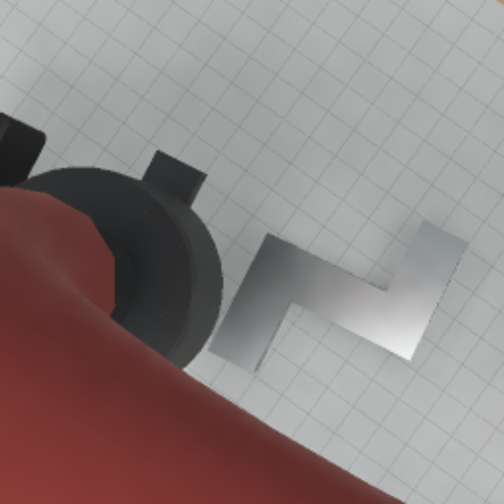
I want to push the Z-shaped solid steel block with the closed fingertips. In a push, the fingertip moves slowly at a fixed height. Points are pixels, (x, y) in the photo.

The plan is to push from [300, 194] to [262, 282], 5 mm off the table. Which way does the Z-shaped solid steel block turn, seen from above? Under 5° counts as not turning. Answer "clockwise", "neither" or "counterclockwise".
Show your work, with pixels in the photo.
In the photo, it goes mostly down.
The center of mass is at [339, 296].
The push's line passes left of the center of mass.
Pushing down, left of the center of mass, turns it counterclockwise.
Answer: counterclockwise
